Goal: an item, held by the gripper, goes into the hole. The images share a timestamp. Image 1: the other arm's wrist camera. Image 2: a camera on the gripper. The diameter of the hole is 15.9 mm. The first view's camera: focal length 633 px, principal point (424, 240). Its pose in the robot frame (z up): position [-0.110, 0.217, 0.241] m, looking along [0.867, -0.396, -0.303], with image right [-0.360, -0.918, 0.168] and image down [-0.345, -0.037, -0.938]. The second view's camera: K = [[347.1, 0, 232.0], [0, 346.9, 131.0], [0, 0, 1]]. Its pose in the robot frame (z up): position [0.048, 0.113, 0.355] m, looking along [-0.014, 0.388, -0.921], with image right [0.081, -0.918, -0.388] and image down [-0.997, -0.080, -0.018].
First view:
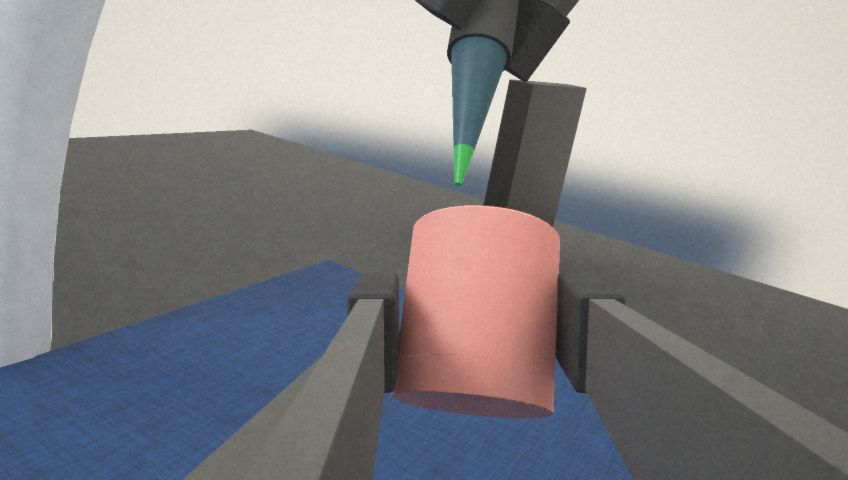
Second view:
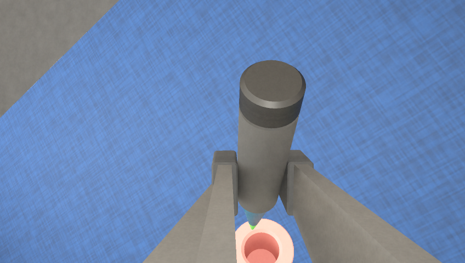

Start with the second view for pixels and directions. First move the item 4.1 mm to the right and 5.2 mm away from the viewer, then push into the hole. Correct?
Not yet. That move goes the wrong way. Tilt the item's rear end 4 degrees to the left, pivoting on its leading end. Move the item 4.1 mm to the right and 5.2 mm toward the viewer. Then guide it straight in.
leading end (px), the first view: (458, 184)
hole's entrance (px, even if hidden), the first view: (485, 235)
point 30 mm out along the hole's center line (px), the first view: (496, 106)
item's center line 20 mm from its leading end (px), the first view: (471, 104)
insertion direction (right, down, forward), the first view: [-0.11, 0.93, -0.36]
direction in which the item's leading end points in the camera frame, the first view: [-0.16, 0.90, -0.40]
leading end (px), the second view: (252, 228)
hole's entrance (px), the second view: (261, 248)
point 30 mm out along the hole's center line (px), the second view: (262, 223)
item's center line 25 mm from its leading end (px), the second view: (255, 203)
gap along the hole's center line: 11.4 mm
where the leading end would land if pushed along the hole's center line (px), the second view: (252, 237)
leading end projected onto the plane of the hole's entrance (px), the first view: (452, 235)
